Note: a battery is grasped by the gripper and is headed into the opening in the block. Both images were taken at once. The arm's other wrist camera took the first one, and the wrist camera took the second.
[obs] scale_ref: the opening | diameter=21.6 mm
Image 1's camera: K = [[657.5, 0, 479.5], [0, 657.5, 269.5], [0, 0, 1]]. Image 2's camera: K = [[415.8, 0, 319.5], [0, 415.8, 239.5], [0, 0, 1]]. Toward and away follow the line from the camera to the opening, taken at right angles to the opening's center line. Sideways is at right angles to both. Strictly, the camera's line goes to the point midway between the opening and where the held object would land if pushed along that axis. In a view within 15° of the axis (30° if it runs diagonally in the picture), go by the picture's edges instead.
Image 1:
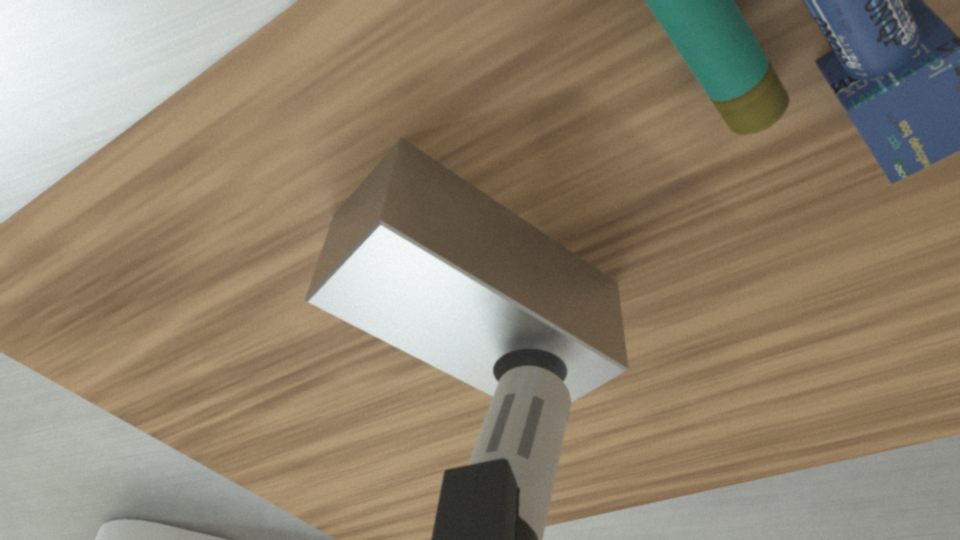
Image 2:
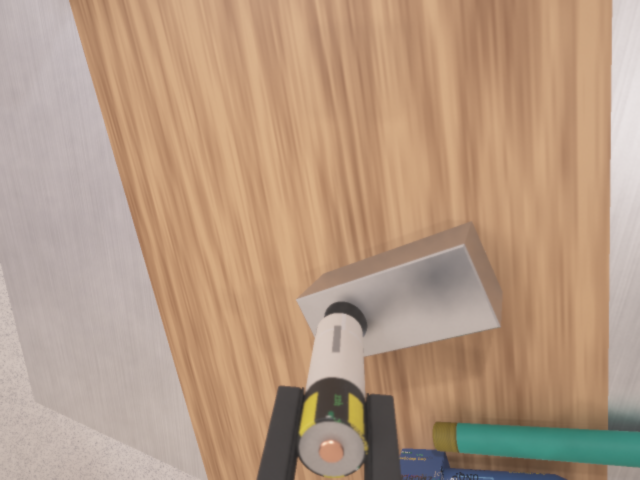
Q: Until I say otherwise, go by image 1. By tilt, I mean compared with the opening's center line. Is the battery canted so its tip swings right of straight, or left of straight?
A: Right

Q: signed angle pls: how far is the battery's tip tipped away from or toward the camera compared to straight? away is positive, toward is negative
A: +16.9°

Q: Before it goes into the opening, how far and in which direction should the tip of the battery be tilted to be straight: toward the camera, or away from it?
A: 16.9° toward the camera
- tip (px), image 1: (533, 395)
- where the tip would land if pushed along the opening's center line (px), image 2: (346, 324)

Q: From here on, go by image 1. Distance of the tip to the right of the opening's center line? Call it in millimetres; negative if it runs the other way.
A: 1.0

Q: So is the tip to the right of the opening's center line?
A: yes
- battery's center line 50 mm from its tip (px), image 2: (334, 405)
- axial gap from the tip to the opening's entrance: 8.8 mm
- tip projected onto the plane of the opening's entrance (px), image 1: (533, 370)
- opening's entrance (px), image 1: (529, 371)
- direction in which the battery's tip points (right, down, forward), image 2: [0.08, -0.26, 0.96]

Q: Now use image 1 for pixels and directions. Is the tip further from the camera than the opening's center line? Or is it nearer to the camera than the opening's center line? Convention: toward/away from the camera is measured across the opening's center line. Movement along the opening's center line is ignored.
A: nearer
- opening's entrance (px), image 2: (345, 322)
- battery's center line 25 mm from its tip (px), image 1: (515, 459)
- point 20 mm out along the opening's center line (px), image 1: (529, 432)
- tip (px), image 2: (339, 334)

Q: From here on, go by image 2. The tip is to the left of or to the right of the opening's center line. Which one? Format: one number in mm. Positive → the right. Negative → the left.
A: 1.0

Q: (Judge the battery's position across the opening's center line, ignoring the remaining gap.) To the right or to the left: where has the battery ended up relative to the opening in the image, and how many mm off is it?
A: To the right, 1.0 mm
